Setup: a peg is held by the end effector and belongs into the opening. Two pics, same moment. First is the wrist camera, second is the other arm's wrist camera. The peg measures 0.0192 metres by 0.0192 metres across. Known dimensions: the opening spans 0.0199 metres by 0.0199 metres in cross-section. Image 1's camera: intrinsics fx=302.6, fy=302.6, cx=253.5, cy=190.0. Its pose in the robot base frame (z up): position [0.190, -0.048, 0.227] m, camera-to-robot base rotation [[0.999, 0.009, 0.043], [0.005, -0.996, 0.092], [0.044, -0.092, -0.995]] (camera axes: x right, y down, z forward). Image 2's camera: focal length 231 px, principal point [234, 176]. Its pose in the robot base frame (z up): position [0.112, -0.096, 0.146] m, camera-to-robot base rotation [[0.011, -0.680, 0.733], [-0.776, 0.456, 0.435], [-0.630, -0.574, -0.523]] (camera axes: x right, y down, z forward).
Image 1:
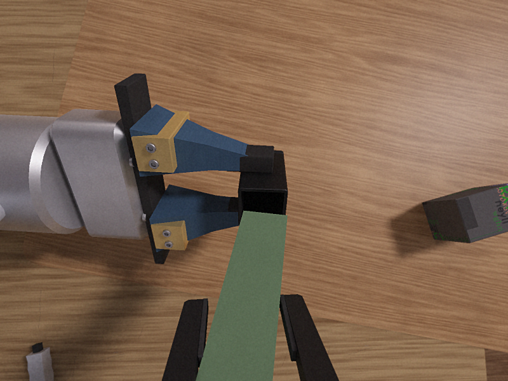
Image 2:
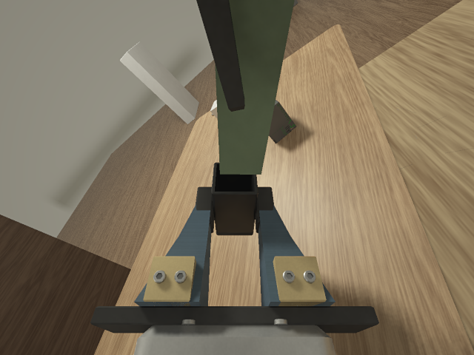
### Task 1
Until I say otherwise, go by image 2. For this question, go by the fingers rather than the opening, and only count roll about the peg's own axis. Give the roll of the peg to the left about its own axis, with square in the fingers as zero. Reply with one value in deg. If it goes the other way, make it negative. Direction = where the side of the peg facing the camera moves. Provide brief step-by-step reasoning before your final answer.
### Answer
Across its tip, its midline runs from [220, 158] to [259, 159]
Square in the fingers, that would run from [220, 158] to [259, 159]
So it's rolled about 0°
Final answer: 0

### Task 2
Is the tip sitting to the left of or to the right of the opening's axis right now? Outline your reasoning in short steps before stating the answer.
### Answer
Tip at [240, 158], opening at [234, 176]
Gap along the axis ≈ 11.5 mm
Pushed straight in, it lands at [239, 175]
Its miss has a component of 5.2 px to the right
Scale that way ≈ 1.91 px/mm
Offset = 5.2 / 1.91 = 2.7 mm
Final answer: right

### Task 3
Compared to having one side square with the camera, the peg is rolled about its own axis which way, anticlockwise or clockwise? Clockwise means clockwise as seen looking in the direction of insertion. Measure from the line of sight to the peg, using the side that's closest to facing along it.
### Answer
anticlockwise

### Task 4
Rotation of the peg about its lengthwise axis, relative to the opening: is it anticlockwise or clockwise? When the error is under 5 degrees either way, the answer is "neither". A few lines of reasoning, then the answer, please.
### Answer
Across its tip, its midline runs from [220, 158] to [259, 159]
Matched to the opening, that would run from [220, 158] to [259, 159]
So it's rolled about 0°
Final answer: neither

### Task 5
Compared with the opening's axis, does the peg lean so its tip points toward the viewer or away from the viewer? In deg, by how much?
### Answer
7 degrees away

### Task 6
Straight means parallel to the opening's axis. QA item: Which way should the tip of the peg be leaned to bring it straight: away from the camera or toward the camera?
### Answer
The tip should be leaned 7° toward the camera.

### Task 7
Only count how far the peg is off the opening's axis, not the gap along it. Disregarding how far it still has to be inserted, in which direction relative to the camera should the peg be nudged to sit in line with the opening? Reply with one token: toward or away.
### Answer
toward
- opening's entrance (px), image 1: [262, 209]
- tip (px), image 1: [264, 229]
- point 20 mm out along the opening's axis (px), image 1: [261, 237]
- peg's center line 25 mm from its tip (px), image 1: [256, 272]
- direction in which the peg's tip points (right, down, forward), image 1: [0.15, -0.57, 0.81]
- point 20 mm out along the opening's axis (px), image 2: [234, 146]
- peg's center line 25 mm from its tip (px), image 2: [243, 117]
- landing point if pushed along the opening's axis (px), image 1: [264, 213]

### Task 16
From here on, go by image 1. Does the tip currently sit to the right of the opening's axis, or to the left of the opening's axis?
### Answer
right

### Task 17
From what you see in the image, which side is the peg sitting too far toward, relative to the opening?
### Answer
The right
